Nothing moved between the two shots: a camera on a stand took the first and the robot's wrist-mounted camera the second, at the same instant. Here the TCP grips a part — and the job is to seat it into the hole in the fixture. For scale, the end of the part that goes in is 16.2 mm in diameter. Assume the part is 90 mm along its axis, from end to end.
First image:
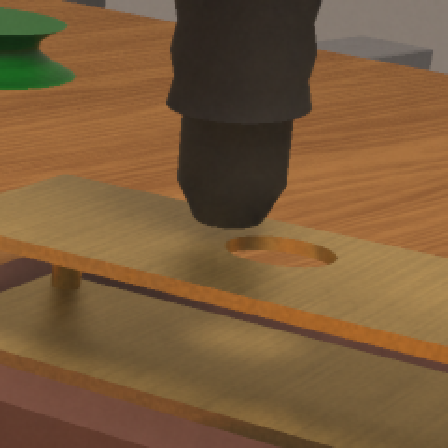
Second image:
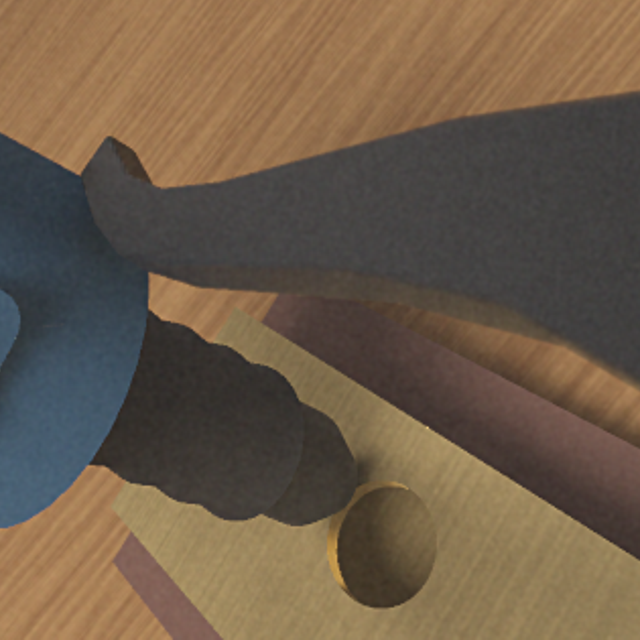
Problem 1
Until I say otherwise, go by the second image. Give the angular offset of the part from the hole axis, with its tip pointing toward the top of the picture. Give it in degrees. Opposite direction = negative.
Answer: 5
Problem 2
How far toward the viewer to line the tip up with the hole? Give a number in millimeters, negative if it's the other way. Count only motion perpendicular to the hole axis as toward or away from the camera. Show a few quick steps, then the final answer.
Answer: The second image: tip at (327, 477), hole at (379, 542)
The first image: tip at (228, 217), hole at (280, 251)
Let g be the gap along the axis, d the offset away from the second image's camera, and s the offset downward in the second image
s ≈ -4.0 mm
In the second image it looks 9.2 mm out along the axis: 0.59 g + 0.81 d + 0.02 s = 9.2
In the first image it looks 4.0 mm out along the axis: 0.97 g + 0.07 d - 0.25 s = 4.0
Solving: g = 2.4 mm, d = 9.7 mm
Answer: 9.7
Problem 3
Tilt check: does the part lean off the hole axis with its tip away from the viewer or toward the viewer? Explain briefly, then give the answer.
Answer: Tip at (327, 477)
50 mm back along its center line: (55, 356)
If it were straight, that would be at (77, 328)
The difference has a component of 7.2 px away from the viewer
At about 4.77 px/mm, that's 7.2 / 4.77 = 1.5 mm
Its back end leans asin(1.5 / 50) = 2° that way, so its tip points toward the viewer
Answer: toward
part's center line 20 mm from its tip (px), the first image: (239, 86)
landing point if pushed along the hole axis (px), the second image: (337, 483)
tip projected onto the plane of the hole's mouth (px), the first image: (226, 233)
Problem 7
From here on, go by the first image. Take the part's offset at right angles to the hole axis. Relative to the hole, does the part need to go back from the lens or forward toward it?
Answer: Forward toward the lens, 6.5 mm.
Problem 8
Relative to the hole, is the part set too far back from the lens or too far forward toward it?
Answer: Too far back from the lens, 6.5 mm.
